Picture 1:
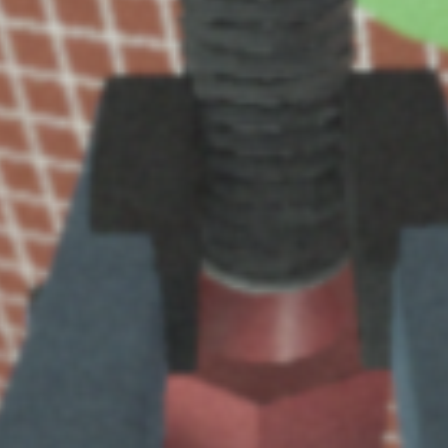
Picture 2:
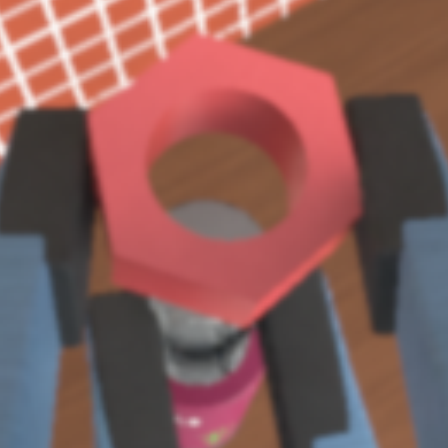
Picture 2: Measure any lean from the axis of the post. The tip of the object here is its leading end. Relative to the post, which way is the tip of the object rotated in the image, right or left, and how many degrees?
Left, 3 degrees

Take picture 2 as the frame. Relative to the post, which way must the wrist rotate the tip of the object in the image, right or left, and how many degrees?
Right, 3 degrees

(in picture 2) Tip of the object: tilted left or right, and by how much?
Left by 3°

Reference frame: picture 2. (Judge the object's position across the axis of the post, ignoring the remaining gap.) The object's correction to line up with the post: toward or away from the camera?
Toward
